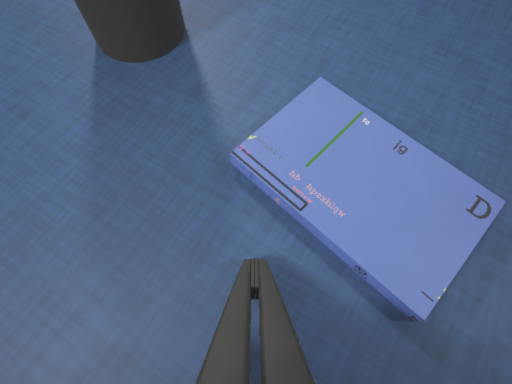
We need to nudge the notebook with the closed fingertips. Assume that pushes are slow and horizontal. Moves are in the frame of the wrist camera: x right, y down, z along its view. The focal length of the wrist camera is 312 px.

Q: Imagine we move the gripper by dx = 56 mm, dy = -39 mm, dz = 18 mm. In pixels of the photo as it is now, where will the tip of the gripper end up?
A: (349, 191)

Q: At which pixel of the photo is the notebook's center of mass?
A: (359, 181)

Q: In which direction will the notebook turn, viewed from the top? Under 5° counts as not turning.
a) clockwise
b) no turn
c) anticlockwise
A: b
